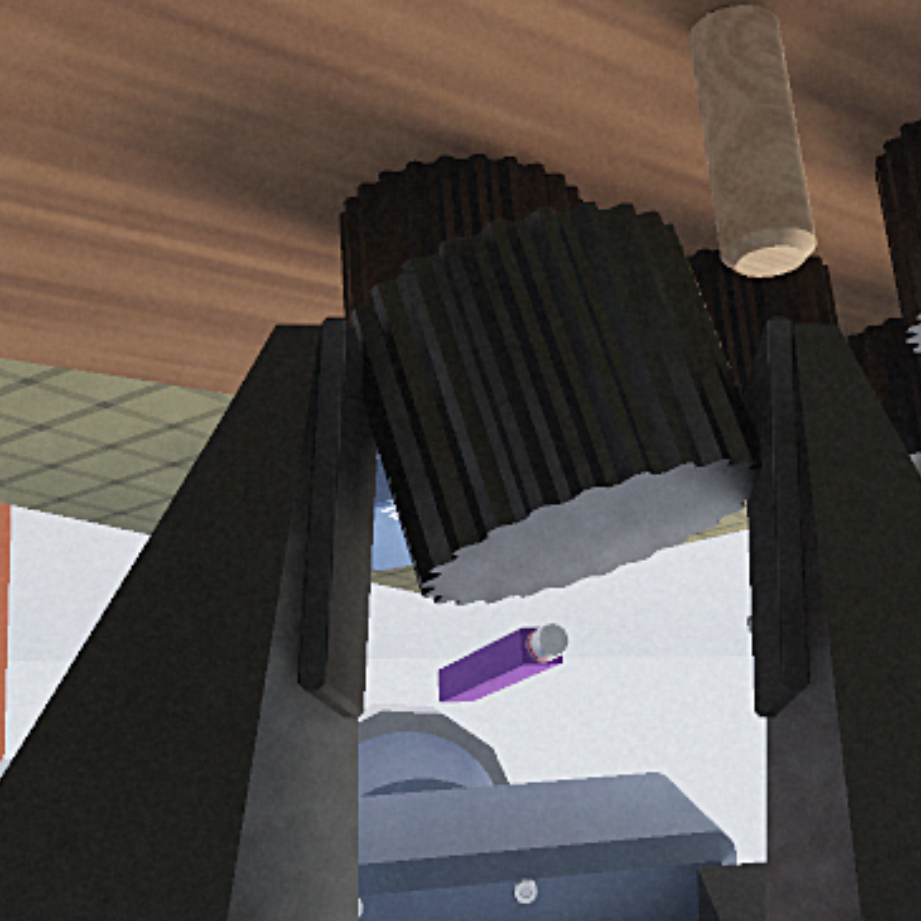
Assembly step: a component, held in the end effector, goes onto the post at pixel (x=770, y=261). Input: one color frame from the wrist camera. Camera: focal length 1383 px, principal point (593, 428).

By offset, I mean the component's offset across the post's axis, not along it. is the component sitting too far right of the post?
no
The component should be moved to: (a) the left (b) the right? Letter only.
b
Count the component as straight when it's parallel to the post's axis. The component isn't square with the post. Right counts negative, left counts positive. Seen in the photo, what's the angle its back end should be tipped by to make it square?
13°
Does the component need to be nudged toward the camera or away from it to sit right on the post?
Away from it
